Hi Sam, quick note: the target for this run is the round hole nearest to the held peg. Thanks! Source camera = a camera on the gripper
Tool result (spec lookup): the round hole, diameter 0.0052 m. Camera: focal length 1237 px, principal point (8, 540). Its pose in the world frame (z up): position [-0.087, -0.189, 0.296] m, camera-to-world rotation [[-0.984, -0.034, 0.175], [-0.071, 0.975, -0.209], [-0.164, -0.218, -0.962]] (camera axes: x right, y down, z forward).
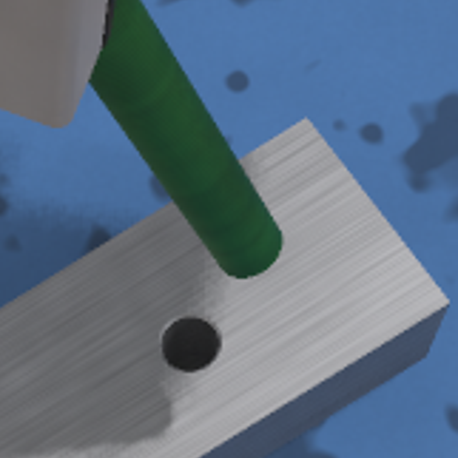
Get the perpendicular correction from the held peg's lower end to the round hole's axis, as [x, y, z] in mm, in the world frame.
[4.9, -1.1, 0.0]
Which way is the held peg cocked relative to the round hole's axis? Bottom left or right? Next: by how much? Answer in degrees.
21.0 degrees right
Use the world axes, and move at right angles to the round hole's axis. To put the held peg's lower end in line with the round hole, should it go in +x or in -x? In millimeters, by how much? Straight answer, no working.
5 mm +x
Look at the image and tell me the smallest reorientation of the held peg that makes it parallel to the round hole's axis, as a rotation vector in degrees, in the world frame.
[-7, -21, 0]
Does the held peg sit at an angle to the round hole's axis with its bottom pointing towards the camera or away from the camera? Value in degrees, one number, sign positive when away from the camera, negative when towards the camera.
-8.5
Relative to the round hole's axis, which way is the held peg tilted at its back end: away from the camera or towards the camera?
away
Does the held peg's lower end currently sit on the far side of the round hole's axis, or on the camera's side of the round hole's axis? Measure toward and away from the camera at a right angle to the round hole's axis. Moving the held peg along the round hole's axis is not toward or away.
camera's side
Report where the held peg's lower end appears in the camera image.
(249, 248)
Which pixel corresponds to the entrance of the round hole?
(189, 342)
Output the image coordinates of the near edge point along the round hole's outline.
(189, 369)
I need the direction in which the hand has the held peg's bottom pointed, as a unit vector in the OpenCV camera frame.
[0.50, 0.33, 0.80]
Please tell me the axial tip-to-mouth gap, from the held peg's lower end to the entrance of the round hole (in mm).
22
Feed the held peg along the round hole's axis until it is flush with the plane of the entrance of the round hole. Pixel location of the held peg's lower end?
(244, 354)
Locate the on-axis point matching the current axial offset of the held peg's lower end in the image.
(183, 234)
